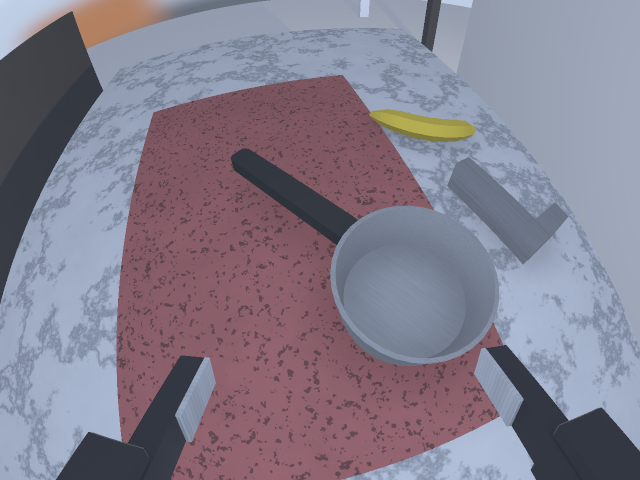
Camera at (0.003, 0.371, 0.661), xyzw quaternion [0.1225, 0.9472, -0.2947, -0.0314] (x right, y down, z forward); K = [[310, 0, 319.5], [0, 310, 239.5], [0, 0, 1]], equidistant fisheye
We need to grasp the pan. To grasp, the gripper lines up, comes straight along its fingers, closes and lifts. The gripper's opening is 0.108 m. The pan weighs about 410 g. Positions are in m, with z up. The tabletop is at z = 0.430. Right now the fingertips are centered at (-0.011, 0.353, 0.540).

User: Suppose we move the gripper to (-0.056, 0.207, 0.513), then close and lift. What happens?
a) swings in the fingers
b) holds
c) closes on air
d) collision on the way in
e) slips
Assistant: c
